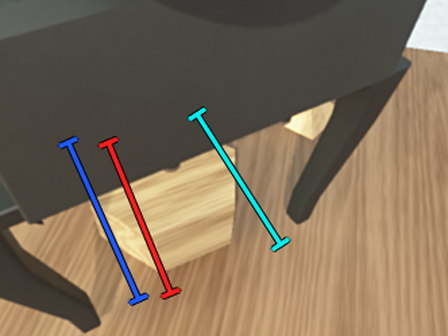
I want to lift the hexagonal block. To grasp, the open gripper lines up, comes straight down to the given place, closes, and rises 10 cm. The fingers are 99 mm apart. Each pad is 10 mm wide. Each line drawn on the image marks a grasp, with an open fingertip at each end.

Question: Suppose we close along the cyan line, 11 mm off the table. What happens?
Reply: It slips out as the fingers close.
